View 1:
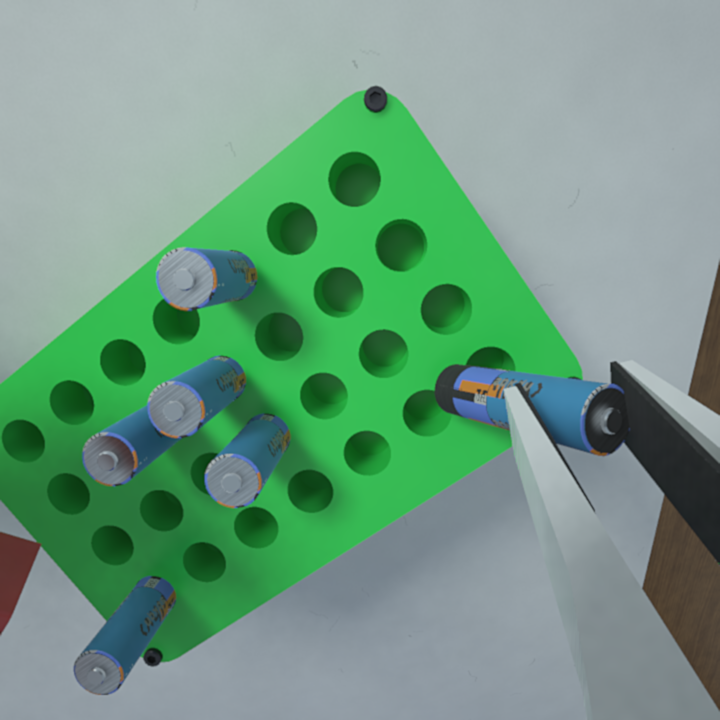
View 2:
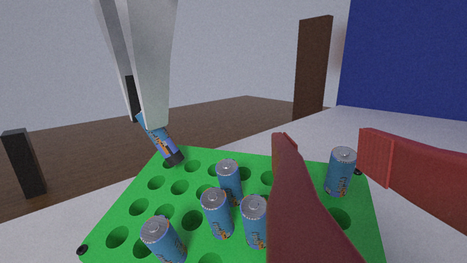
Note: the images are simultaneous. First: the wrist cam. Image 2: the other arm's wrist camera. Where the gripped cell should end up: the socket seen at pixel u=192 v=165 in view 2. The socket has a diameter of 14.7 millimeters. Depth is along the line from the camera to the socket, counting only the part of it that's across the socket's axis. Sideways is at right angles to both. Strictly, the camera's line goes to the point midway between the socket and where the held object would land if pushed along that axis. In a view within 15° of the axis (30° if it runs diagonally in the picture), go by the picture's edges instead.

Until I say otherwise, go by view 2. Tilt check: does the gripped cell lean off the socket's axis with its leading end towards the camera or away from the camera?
towards
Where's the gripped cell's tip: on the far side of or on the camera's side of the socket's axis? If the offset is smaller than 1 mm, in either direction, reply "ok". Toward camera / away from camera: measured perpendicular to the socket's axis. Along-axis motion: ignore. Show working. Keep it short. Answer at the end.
View 2: leading end at (177, 162), socket at (192, 165)
View 1: leading end at (454, 388), socket at (427, 413)
Let g be the gap along the axis, d the offset away from view 2's camera, and s the offset to the right in view 2
s ≈ -10.3 mm
In view 2 it looks 7.6 mm out along the axis: 0.72 g + 0.69 d + 0.03 s = 7.6
In view 1 it looks 9.0 mm across the axis (right is positive): 0.93 d - 0.38 s = 9.0
Solving: g = 5.7 mm, d = 5.5 mm
=> far side
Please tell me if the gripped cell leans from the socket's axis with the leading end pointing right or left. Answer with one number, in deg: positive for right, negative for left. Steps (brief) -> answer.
Leading end at (177, 162)
30 mm back along its center line: (157, 132)
If it were straight, that would be at (165, 135)
The difference has a component of 7.5 px left
At about 1.33 px/mm, that's 7.5 / 1.33 = 5.6 mm
Its tail end leans asin(5.6 / 30) = 11° that way, so its leading end points right
=> 11
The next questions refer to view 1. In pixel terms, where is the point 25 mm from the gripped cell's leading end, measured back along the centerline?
(517, 401)
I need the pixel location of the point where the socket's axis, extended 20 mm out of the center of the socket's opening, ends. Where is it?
(431, 435)
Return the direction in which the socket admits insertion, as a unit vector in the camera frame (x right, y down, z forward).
[0.07, -0.19, 0.98]
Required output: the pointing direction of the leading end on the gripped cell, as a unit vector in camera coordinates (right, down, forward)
[-0.42, -0.07, 0.90]
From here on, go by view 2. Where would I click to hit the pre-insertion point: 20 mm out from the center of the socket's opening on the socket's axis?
(186, 148)
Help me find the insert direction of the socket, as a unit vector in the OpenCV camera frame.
[0.13, 0.78, 0.61]
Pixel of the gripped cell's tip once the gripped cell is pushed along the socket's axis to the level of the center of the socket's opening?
(179, 166)
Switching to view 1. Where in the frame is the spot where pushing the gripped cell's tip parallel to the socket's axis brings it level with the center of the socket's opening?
(452, 384)
